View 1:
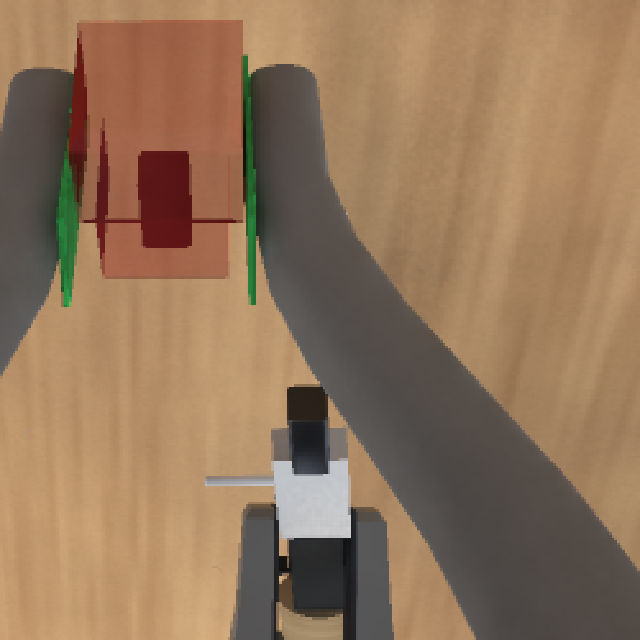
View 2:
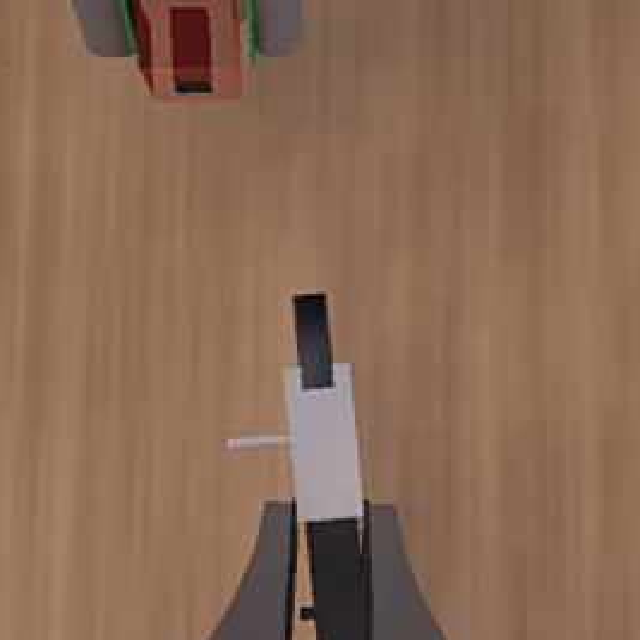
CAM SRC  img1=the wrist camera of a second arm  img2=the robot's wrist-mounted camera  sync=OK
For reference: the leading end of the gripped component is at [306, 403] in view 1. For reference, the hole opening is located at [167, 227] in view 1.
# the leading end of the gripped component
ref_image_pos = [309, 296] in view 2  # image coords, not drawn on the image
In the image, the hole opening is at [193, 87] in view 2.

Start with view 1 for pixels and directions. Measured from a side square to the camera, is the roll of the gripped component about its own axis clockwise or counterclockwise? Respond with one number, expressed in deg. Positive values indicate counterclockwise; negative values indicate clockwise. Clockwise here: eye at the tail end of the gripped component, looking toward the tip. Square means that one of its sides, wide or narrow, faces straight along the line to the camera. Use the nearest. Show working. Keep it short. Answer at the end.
Across its tip, its midline runs from [286, 403] to [327, 402]
Square to the camera, that would run from [286, 404] to [327, 401]
So it's rolled about 2° counterclockwise
Final answer: 2
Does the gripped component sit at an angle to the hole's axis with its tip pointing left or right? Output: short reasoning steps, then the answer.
Tip at [306, 403]
50 mm back along its center line: [319, 588]
If it were straight, that would be at [296, 585]
The difference has a component of 22.6 px right
At about 7.43 px/mm, that's 22.6 / 7.43 = 3.0 mm
Its tail end leans asin(3.0 / 50) = 3° that way, so its tip points left
Final answer: Left
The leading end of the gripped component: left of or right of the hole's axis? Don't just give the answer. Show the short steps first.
Tip at [306, 403], hole at [167, 227]
Gap along the axis ≈ 28.7 mm
Pushed straight in, it lands at [314, 259]
Its miss has a component of 147.0 px right
Scale that way ≈ 10.04 px/mm
Offset = 147.0 / 10.04 = 14.6 mm
Final answer: Right
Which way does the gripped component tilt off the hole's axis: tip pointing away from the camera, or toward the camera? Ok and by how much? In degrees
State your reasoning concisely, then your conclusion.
Tip at [306, 403]
50 mm back along its center line: [319, 588]
If it were straight, that would be at [296, 585]
The difference has a component of 2.8 px toward the camera
At about 7.32 px/mm, that's 2.8 / 7.32 = 0.4 mm
Its tail end leans asin(0.4 / 50) = 0° that way
Final answer: 0°
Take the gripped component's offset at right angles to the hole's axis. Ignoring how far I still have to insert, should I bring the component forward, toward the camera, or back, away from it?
I should bring it back.
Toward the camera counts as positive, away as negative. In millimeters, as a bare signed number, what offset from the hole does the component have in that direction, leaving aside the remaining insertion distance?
3.8
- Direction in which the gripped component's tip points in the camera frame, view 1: [-0.09, -0.68, -0.72]
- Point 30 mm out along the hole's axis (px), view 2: [203, 312]
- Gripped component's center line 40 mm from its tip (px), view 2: [338, 591]
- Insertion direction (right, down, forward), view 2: [-0.03, -1.00, -0.07]
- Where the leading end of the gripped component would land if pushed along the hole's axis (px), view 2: [301, 76]
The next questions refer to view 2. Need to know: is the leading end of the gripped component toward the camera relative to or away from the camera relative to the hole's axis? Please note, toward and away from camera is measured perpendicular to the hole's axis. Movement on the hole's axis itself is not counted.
Toward
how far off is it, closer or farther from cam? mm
closer, 4.7 mm
